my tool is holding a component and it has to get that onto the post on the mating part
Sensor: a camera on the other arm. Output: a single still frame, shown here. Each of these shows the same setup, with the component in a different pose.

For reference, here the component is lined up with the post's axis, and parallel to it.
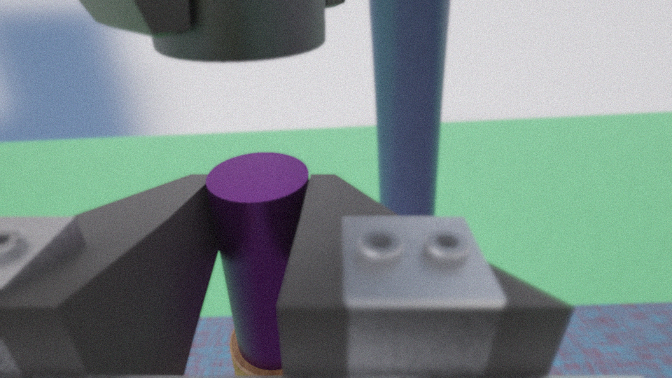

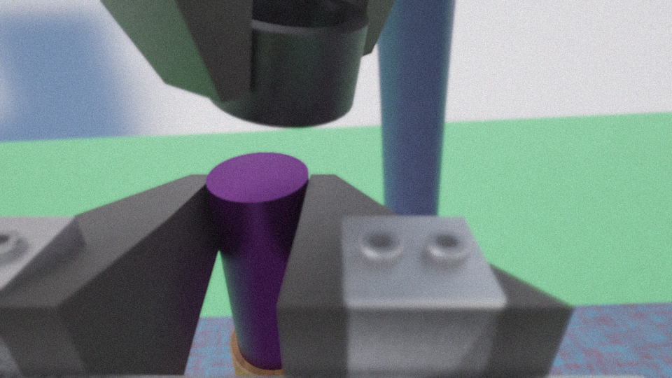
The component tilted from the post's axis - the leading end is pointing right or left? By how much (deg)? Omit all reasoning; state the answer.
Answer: 7 deg left
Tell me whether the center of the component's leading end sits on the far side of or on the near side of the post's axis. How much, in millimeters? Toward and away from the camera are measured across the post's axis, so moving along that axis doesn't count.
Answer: 4.2 mm to the far side
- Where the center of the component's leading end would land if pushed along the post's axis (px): (286, 163)

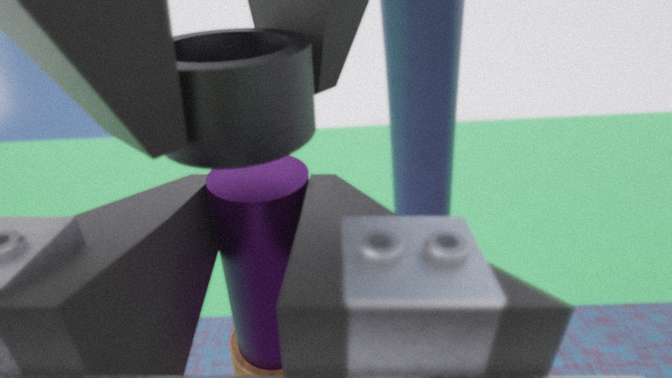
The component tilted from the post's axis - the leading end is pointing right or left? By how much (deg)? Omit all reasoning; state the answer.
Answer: 2 deg right
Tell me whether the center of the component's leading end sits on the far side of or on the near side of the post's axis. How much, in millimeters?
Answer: 2.0 mm to the near side
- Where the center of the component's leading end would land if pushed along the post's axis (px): (246, 180)

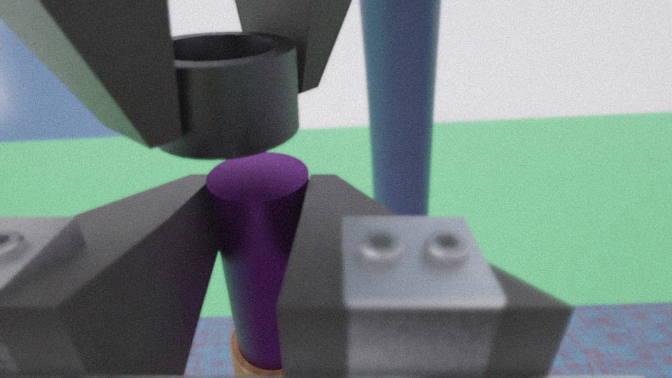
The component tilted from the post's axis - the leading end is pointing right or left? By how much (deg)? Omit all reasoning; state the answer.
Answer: 0 deg
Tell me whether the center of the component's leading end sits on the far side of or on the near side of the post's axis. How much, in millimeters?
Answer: 4.7 mm to the far side
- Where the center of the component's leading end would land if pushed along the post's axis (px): (234, 167)

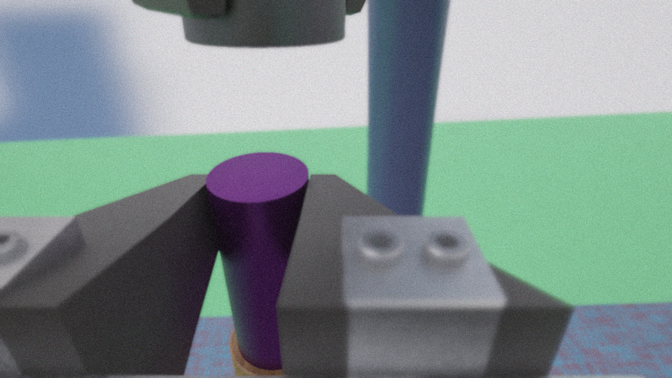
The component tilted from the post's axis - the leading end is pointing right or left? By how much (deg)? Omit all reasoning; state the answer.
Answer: 1 deg left
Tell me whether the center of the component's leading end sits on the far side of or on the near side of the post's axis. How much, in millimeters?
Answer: 4.8 mm to the far side
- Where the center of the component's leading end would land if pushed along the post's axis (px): (278, 162)

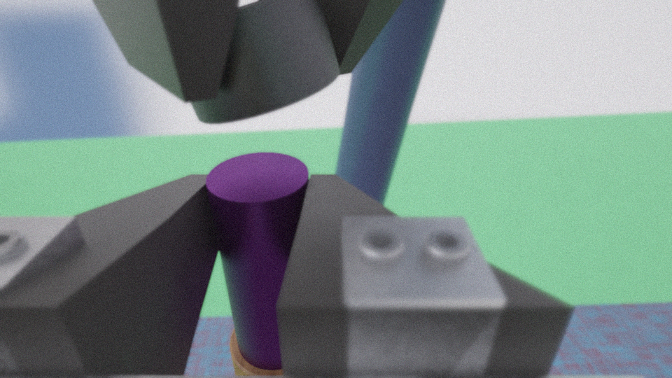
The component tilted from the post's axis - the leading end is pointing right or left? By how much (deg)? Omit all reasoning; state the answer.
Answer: 15 deg right
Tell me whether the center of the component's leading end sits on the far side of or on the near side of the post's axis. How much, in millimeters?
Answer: 3.6 mm to the far side
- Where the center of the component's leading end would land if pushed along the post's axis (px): (275, 165)

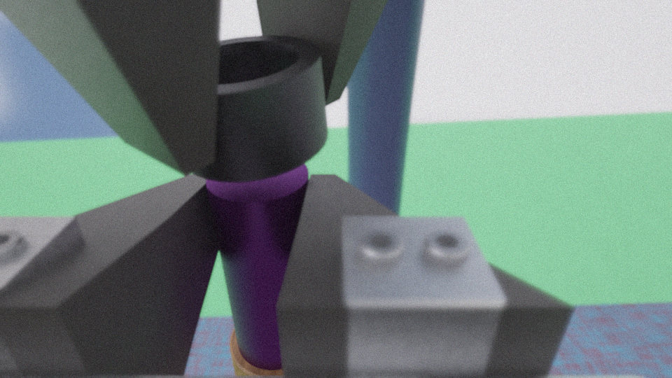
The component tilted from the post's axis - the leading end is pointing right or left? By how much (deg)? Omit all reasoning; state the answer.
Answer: 5 deg right
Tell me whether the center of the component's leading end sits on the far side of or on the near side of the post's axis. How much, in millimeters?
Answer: 0.4 mm to the near side
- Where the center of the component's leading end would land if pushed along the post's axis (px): (259, 175)

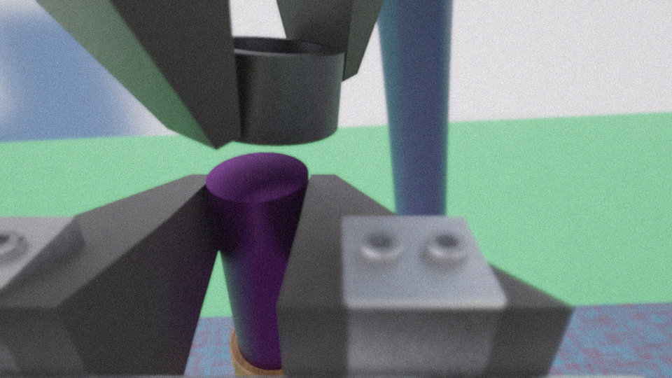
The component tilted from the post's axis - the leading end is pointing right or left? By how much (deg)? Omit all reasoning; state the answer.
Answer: 6 deg left
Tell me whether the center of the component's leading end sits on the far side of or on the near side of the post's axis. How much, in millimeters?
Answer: 8.2 mm to the far side
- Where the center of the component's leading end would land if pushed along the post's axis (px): (274, 156)
